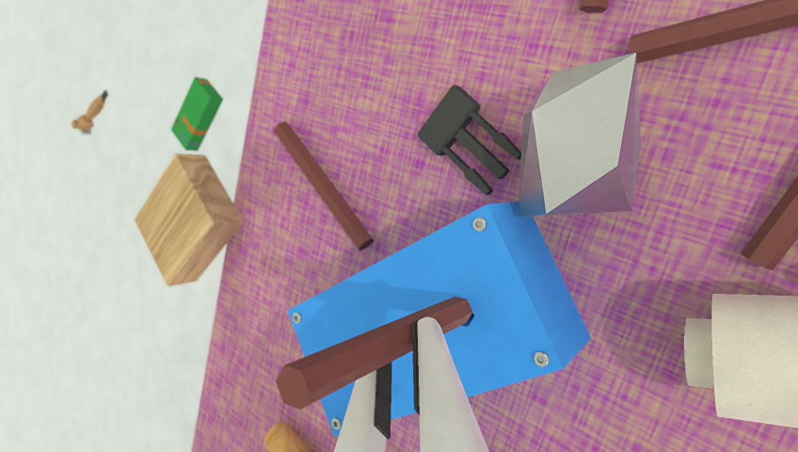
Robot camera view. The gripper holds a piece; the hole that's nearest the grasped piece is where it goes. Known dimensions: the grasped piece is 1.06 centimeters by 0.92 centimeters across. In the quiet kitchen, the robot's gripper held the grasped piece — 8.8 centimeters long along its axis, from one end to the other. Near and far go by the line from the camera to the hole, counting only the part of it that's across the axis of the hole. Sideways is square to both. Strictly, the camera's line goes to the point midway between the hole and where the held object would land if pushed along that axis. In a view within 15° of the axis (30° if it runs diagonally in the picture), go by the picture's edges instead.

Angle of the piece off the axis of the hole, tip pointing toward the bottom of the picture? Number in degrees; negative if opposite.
0

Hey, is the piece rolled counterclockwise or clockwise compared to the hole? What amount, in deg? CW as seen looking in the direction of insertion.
0°

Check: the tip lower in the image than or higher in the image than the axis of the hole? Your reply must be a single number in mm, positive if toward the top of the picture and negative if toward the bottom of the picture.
1.5

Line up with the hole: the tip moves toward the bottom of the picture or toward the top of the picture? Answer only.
Down

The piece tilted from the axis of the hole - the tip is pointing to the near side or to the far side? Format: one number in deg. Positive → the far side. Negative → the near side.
1

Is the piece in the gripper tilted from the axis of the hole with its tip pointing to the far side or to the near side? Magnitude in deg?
Far side, 1°

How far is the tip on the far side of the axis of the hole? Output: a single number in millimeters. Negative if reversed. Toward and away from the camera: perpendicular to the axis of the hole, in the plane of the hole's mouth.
-3.3

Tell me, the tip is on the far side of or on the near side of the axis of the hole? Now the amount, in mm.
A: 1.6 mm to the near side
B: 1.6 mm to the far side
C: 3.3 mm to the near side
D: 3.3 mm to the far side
C

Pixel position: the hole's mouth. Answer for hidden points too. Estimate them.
(461, 313)

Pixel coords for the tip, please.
(459, 309)

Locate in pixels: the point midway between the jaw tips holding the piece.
(401, 335)

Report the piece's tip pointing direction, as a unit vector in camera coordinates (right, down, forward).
[0.54, -0.06, 0.84]

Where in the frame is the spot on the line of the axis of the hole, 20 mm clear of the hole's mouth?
(435, 325)

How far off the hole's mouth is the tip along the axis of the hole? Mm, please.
5.1 mm

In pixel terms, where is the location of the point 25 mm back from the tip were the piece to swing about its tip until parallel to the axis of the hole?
(425, 325)

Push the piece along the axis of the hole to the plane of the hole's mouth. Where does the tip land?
(465, 306)
